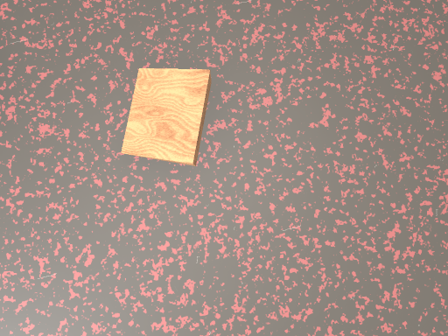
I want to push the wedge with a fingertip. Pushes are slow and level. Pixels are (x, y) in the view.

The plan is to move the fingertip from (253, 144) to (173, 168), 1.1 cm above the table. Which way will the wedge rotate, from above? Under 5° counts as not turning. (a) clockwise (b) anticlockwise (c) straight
a
